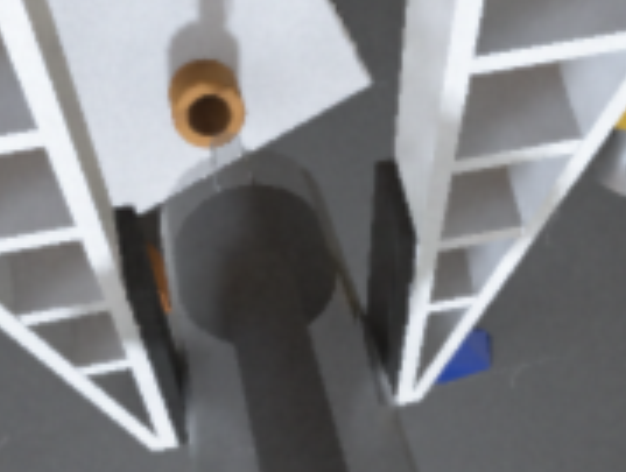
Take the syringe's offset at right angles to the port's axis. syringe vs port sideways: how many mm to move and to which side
1.3 mm, left
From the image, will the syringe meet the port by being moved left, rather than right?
Yes
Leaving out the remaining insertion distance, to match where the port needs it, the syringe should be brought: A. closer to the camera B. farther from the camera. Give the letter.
A
